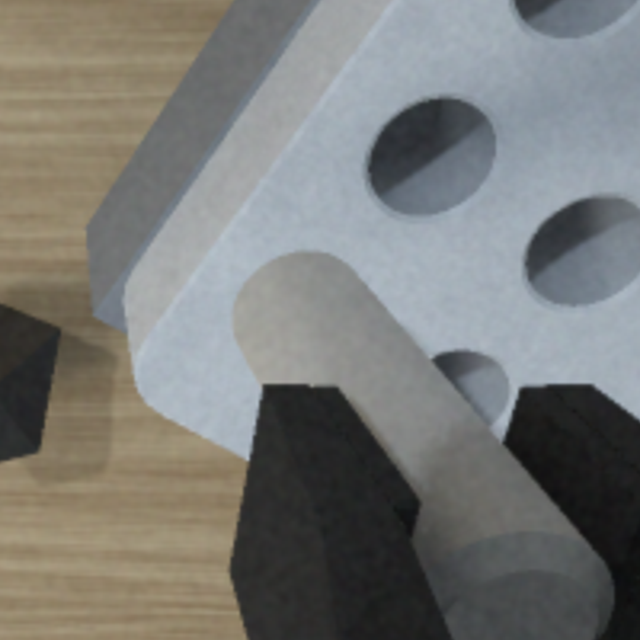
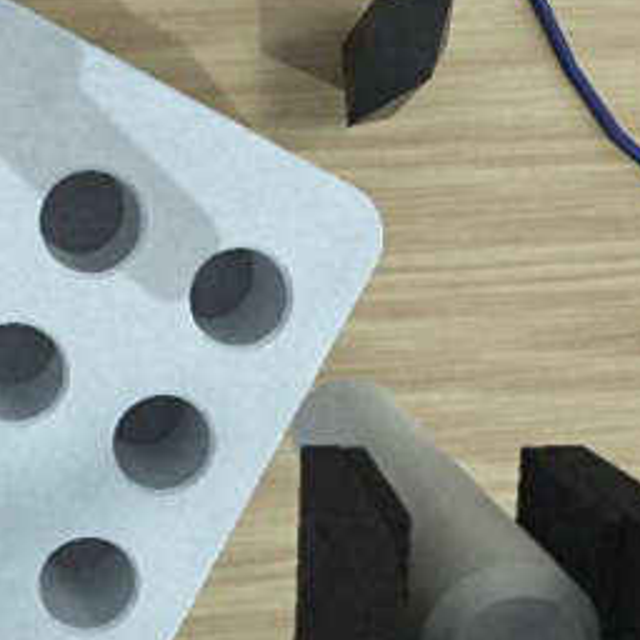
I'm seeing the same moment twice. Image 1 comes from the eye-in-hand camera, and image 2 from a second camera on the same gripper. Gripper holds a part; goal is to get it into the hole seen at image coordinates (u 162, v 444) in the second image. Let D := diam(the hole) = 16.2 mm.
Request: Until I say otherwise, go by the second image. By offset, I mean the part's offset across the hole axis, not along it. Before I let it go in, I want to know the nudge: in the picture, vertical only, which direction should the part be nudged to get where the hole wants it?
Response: Down
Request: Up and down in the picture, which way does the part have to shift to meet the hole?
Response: Down
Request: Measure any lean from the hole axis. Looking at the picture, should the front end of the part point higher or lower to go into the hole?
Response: lower
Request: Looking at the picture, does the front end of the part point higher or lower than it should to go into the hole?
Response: higher
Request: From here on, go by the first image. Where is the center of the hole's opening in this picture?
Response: (433,160)
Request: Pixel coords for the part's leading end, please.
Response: (293,306)
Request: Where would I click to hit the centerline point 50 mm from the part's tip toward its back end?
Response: (450,537)
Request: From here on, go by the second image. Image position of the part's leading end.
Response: (343,427)
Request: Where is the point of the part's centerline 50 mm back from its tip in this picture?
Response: (466,590)
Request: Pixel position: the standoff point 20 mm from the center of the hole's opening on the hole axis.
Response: (181,484)
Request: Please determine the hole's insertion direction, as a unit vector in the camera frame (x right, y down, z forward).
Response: [-0.12, -0.17, 0.98]
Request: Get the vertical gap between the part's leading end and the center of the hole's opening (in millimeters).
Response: 27.8 mm
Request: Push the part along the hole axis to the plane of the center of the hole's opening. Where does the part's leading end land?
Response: (292,380)
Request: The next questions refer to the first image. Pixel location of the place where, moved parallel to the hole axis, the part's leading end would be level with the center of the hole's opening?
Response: (257,225)
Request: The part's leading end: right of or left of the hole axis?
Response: left
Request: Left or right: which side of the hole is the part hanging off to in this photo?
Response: left
